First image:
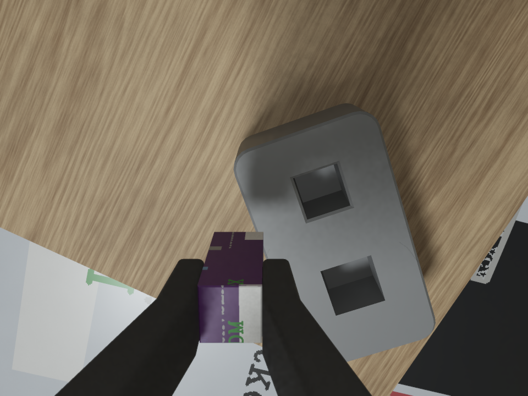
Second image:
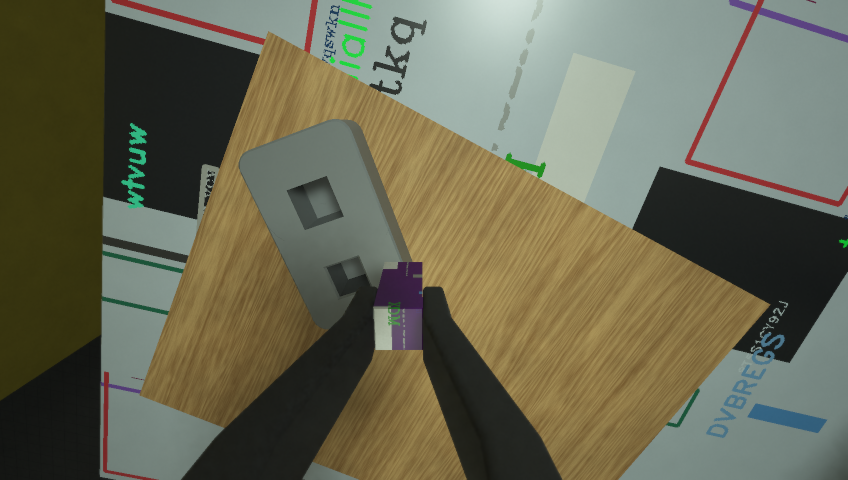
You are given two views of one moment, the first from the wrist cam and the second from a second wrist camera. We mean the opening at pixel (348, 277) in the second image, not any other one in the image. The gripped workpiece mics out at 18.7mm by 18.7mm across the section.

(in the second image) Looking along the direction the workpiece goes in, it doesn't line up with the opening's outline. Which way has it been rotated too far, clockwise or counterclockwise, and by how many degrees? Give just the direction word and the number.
clockwise 19
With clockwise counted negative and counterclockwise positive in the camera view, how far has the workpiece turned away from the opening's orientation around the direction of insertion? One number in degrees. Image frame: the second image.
-19°
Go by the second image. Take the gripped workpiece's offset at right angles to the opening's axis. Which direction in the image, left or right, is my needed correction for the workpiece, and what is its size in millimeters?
Left, 29.2 mm
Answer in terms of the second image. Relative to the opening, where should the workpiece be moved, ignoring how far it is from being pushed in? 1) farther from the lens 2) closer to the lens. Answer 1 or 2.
1
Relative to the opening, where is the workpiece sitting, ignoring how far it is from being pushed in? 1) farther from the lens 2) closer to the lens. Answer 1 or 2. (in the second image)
2
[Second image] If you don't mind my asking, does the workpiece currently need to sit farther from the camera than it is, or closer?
farther
